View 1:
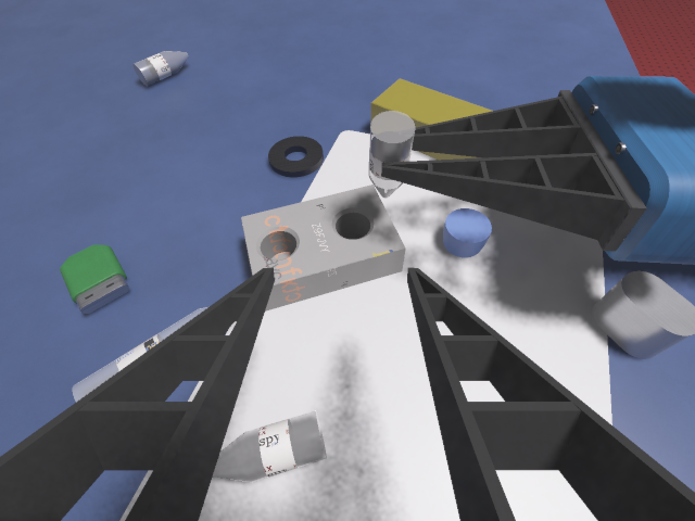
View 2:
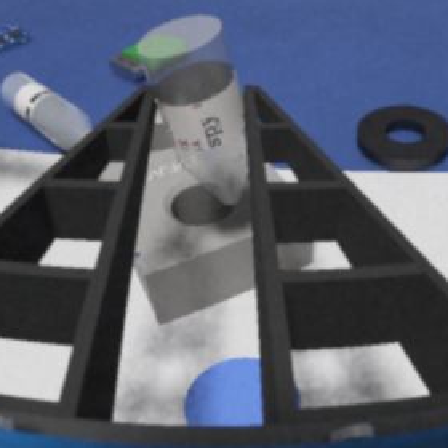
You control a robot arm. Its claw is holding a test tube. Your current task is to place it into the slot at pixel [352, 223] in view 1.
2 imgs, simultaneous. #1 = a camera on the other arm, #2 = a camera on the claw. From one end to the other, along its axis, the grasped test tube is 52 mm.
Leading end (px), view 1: (385, 194)
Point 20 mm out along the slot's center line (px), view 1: (352, 200)
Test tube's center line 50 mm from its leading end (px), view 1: (392, 130)
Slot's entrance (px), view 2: (201, 199)
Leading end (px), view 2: (231, 198)
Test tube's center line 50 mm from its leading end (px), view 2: (181, 43)
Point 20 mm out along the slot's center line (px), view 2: (193, 150)
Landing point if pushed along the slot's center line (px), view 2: (236, 235)
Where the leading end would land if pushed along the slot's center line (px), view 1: (384, 211)
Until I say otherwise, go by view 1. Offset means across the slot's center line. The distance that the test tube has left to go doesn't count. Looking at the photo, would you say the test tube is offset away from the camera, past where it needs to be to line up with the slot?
Yes
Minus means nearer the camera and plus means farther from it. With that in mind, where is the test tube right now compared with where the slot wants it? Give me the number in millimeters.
+9.9 mm
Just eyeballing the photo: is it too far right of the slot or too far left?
It's too far right.
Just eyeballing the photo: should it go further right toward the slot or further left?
It should go further left.
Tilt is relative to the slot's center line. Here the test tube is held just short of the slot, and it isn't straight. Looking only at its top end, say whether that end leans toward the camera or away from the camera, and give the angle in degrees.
Toward the camera, 8°
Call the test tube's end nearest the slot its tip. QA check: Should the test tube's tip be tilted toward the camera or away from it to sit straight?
The tip should be tilted 8° toward the camera.
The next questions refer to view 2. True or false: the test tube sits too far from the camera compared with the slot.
False
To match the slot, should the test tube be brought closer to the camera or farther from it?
Farther
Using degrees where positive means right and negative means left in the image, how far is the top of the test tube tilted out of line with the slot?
-8°
